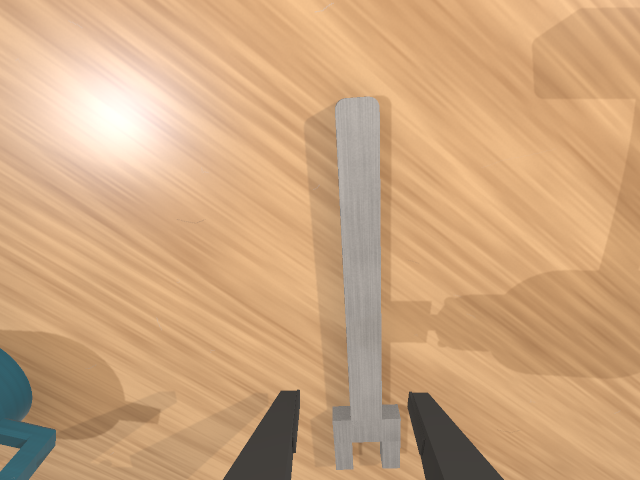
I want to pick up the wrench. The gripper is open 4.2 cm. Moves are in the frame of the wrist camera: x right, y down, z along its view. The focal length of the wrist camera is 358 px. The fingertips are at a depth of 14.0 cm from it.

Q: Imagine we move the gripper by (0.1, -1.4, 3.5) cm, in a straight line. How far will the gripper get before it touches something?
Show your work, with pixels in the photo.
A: Path of the gripper's tip: (353, 397) to (348, 338)
Height above the table: 5.4 cm to 1.6 cm
Nothing is in the way.
Answer: All the way

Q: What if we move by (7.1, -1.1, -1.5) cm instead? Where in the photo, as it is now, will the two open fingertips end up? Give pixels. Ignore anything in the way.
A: (500, 384) and (622, 386)

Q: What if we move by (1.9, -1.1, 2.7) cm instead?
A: (344, 348) and (435, 349)

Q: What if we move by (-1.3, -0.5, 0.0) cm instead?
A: (265, 384) and (373, 386)
